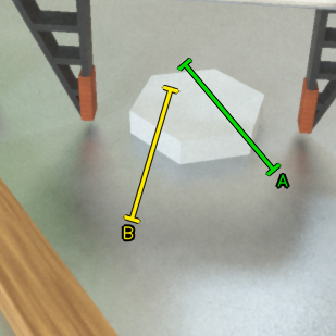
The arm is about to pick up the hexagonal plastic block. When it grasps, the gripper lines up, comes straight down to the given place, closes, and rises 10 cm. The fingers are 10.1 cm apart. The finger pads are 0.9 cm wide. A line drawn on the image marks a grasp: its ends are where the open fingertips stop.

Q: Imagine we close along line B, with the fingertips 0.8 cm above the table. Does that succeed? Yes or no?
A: No
